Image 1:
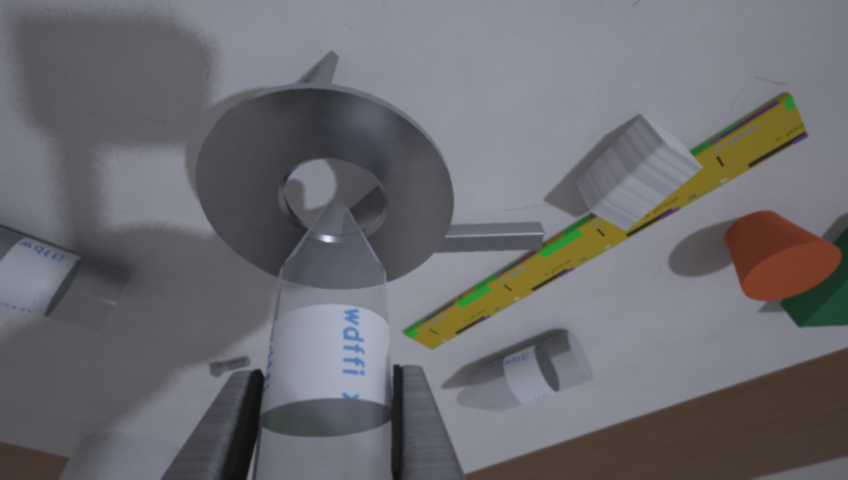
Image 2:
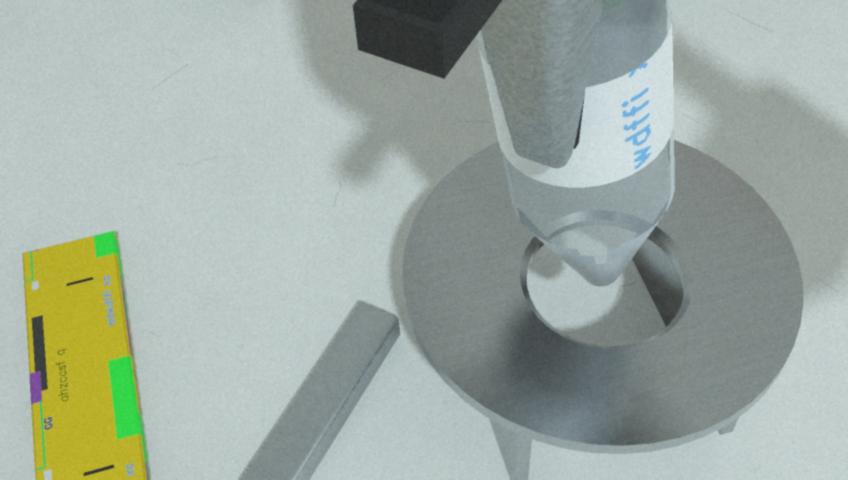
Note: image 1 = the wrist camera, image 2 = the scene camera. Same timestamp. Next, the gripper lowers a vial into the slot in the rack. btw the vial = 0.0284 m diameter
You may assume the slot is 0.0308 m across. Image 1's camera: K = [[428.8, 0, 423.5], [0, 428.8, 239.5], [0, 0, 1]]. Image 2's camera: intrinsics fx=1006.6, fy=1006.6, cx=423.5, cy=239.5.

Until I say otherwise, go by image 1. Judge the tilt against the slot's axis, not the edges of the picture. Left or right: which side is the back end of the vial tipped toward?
Right
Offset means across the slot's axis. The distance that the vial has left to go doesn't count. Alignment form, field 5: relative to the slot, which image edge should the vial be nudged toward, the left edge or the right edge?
Left edge
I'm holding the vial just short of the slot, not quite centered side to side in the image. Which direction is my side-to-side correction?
Leftward.
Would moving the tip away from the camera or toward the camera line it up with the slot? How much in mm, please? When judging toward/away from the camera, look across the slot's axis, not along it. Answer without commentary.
0.5 mm toward
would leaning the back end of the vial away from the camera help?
no
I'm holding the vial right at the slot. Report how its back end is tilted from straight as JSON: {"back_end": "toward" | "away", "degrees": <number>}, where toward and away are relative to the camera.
{"back_end": "away", "degrees": 7}
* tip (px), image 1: (336, 209)
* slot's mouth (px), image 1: (334, 203)
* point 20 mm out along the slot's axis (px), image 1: (325, 249)
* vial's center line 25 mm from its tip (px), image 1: (333, 277)
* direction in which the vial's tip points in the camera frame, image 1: [-0.10, -0.79, 0.61]
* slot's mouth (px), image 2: (605, 275)
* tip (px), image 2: (601, 271)
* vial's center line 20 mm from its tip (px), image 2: (593, 205)
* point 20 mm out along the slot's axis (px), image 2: (616, 210)
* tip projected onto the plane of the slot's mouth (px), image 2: (600, 277)
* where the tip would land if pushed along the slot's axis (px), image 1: (337, 205)
